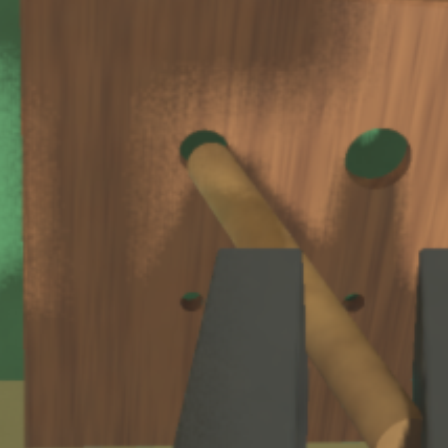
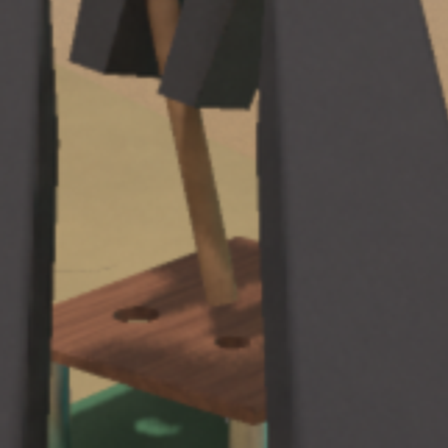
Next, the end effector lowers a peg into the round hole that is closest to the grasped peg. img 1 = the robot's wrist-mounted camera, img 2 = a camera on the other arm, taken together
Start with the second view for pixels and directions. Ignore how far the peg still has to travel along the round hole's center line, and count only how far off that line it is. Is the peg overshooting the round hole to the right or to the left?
left
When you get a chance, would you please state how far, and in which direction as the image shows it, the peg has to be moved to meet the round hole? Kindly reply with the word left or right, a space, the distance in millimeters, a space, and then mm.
right 1 mm
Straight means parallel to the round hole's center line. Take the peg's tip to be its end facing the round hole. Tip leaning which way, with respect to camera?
Toward the camera.
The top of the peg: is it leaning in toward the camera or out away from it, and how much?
Out away from the camera, 5.6 degrees
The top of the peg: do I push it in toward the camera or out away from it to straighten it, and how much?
In toward the camera, 5.6 degrees
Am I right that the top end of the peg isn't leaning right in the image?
Yes
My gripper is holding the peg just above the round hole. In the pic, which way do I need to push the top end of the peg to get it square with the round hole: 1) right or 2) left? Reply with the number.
1
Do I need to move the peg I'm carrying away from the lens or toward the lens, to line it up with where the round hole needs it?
I need to move it away from the lens.
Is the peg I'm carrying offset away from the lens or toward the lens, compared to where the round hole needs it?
It's offset toward the lens.
